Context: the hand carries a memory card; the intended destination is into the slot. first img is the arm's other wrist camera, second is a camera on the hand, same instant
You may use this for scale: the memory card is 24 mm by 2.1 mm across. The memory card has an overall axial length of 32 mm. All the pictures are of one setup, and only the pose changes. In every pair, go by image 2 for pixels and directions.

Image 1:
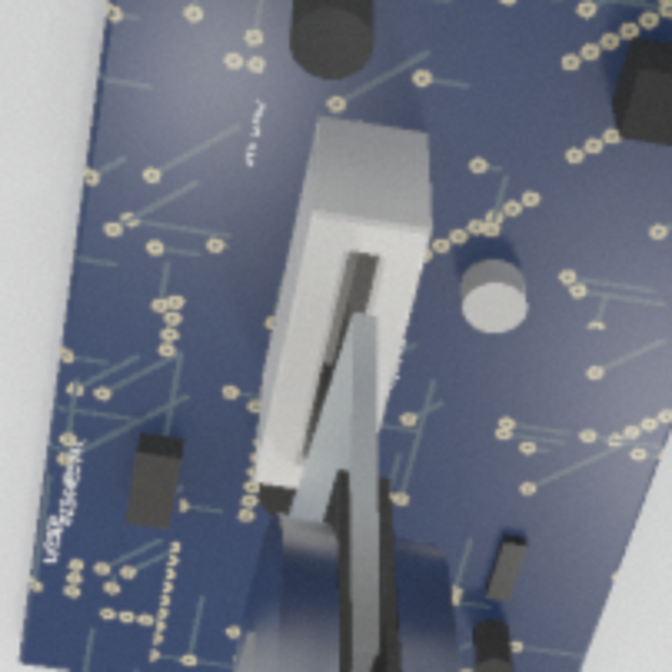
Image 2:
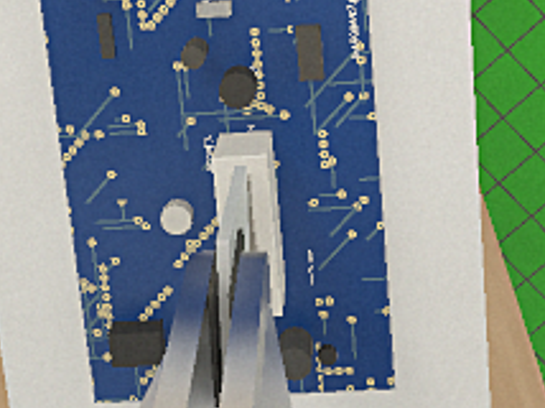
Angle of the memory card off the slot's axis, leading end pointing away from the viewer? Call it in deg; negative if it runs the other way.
0
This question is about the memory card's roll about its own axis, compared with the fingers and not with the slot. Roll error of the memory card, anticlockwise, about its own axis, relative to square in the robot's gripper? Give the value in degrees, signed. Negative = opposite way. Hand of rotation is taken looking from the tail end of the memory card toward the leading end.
0
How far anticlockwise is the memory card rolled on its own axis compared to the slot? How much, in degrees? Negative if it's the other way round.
-3
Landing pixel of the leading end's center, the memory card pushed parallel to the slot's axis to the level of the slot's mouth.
(244,222)
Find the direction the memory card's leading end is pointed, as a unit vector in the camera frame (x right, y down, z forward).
[0.06, -0.22, 0.97]
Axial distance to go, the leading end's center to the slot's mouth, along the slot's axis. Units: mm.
3 mm

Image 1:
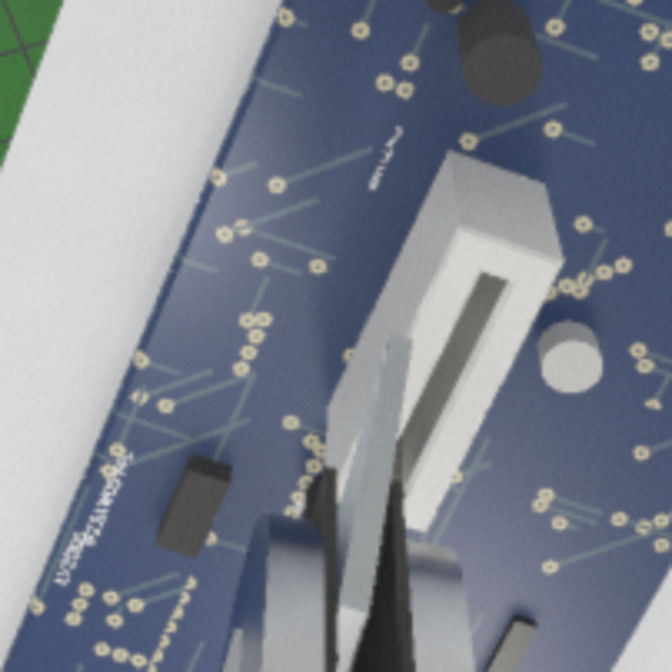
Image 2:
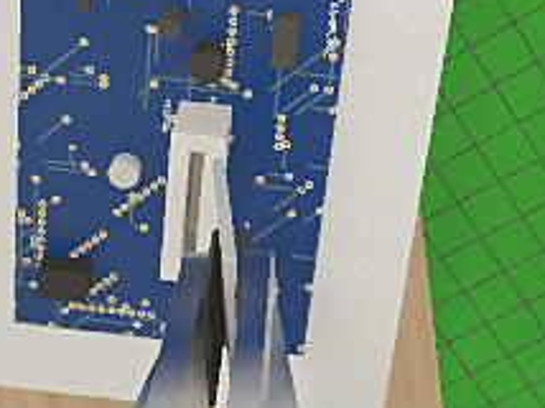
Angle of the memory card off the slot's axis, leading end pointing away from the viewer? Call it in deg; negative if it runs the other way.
2
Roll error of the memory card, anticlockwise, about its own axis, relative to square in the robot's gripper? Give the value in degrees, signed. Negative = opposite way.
0
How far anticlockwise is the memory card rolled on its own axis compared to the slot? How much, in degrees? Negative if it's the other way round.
8
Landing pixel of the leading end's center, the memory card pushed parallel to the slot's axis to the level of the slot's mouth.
(225,197)
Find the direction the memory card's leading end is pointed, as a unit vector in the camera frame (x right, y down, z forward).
[-0.10, -0.35, 0.93]
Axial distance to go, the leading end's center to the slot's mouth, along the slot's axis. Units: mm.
7 mm
